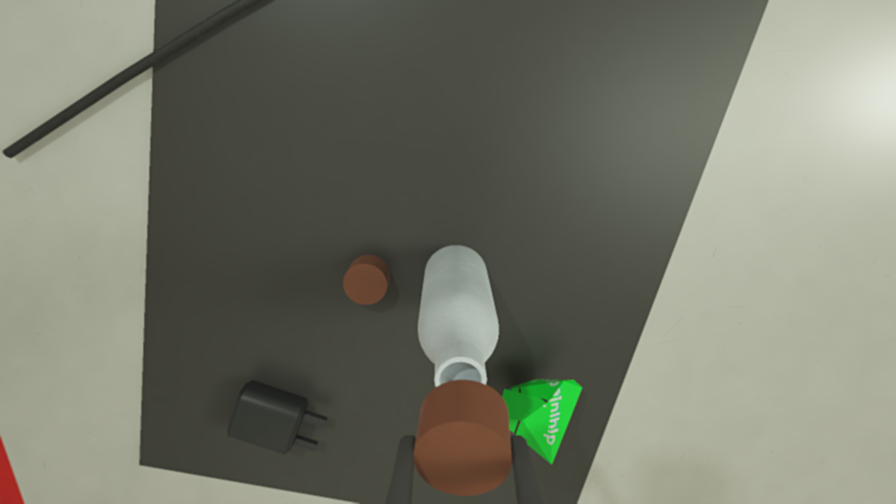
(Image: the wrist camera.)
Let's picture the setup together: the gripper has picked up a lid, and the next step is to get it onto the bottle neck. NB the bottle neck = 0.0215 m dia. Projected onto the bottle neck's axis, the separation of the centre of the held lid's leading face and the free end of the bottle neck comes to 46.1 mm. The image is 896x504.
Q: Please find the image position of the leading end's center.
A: [464, 414]
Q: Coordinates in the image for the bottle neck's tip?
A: [460, 380]
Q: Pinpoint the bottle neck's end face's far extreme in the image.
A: [461, 401]
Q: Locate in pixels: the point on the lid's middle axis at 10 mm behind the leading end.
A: [463, 438]
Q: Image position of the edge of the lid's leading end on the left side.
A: [420, 414]
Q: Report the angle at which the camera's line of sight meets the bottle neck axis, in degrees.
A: 33
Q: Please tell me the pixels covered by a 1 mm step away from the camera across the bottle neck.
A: 2.1
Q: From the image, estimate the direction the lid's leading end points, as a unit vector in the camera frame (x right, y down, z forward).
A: [0.06, -0.39, 0.92]
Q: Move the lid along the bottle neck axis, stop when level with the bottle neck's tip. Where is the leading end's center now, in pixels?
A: [460, 343]
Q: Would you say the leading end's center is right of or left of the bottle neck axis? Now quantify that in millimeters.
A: 1 mm right
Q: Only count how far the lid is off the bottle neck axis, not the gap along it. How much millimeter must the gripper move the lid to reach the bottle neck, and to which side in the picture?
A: 1 mm to the left
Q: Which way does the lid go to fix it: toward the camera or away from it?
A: Away from the camera, 17 mm.
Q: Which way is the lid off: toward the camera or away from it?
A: Toward the camera, 17 mm.
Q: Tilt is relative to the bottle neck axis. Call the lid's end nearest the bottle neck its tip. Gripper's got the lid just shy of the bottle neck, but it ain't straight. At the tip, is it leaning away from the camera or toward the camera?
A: Toward
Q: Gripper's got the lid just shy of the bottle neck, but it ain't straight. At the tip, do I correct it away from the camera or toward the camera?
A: Away
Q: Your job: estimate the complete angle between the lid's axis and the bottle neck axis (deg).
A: 7
